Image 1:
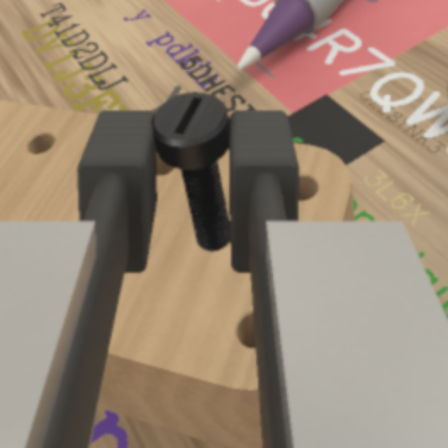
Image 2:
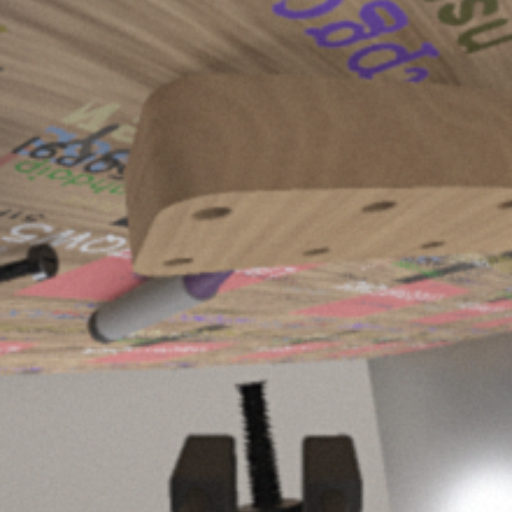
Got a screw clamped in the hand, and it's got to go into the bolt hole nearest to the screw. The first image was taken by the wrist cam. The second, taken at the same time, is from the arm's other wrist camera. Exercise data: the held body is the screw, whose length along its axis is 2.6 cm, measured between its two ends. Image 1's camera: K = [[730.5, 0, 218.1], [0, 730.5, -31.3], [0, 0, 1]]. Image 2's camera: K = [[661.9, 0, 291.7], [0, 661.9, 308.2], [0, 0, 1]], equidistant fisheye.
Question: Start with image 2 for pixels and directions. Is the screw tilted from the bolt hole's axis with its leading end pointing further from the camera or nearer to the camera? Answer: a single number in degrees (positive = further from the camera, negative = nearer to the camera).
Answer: -1
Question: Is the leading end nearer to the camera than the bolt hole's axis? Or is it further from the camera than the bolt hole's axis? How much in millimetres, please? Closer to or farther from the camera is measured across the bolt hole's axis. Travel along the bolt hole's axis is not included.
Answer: 4 mm nearer
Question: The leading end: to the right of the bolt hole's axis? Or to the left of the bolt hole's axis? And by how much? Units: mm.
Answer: 3 mm right
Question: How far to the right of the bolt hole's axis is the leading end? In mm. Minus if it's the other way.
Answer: 3
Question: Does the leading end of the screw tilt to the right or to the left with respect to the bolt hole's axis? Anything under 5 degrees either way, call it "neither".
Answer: neither
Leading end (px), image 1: (214, 237)
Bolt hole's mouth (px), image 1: (255, 329)
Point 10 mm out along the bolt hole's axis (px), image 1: (248, 296)
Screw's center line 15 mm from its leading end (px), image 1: (200, 171)
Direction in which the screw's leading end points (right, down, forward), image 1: [0.14, 0.85, 0.50]
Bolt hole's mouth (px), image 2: (212, 214)
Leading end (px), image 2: (250, 382)
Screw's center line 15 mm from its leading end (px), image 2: (262, 468)
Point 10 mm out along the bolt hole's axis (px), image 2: (219, 266)
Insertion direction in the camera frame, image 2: [-0.15, -0.98, 0.14]
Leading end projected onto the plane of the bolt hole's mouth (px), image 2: (225, 205)
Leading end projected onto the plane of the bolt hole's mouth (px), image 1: (241, 350)
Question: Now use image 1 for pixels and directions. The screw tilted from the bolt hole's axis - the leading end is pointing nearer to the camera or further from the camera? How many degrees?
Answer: 1 degree nearer
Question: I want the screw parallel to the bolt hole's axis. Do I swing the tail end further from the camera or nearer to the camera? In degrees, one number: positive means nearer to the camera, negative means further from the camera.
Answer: 1
